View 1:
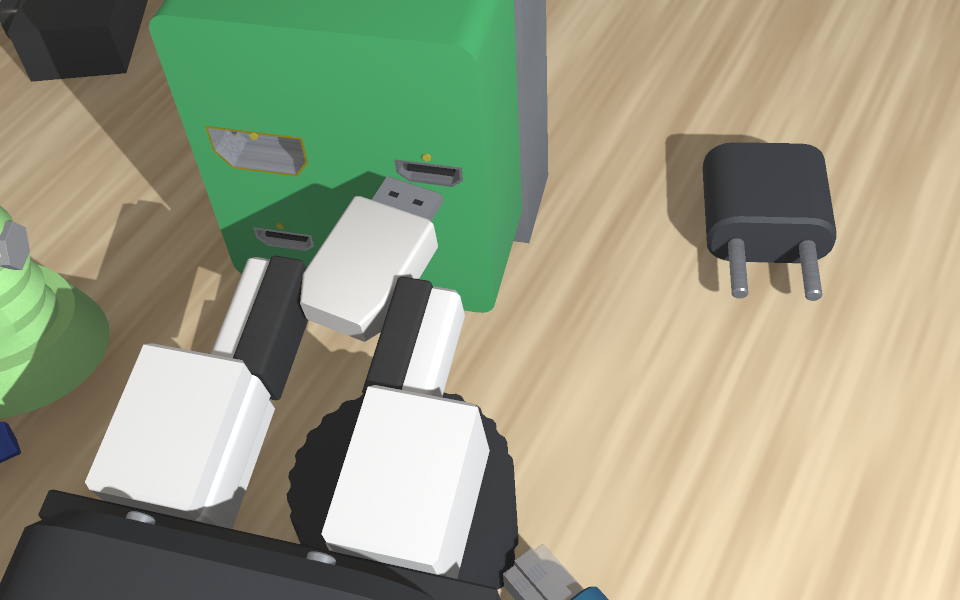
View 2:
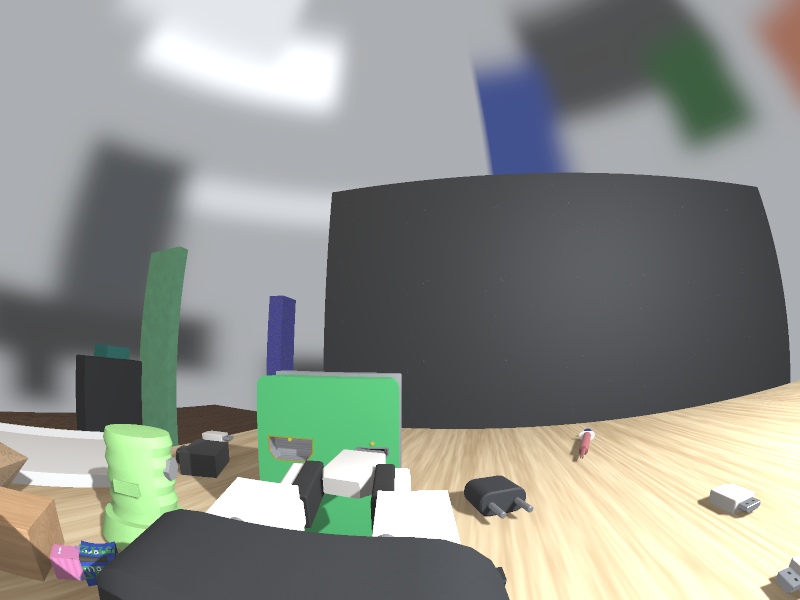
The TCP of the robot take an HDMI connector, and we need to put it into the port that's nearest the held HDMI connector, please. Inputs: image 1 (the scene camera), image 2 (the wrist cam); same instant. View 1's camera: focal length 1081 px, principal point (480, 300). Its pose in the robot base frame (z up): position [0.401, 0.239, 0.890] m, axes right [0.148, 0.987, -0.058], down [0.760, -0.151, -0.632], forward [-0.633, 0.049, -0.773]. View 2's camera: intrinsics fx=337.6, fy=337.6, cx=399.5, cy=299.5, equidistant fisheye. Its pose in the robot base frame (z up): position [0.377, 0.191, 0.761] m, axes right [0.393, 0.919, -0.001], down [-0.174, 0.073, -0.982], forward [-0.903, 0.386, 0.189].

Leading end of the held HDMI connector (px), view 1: (416, 190)
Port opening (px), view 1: (429, 173)
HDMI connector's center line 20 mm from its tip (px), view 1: (373, 257)
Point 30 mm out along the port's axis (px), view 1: (392, 270)
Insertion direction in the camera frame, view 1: [0.23, -0.76, 0.61]
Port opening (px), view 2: (372, 453)
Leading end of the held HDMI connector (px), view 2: (370, 453)
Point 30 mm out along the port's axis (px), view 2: (368, 472)
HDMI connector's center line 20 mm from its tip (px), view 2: (356, 470)
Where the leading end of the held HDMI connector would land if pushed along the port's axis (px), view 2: (371, 449)
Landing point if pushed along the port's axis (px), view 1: (425, 167)
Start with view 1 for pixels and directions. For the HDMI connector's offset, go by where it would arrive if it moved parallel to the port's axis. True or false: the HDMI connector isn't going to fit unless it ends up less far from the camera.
False
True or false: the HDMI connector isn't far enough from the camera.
True
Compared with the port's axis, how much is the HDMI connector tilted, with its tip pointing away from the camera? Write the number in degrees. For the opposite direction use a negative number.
-11
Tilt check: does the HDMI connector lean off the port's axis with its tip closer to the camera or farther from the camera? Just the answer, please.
Closer
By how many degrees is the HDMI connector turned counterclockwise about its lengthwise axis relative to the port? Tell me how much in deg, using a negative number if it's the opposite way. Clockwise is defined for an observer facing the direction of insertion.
-1
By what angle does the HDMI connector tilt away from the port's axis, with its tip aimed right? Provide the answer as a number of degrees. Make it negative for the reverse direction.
10
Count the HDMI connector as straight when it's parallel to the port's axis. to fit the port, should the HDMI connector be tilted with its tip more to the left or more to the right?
left
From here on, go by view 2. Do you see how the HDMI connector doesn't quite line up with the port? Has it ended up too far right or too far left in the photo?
It's ended up too far left.
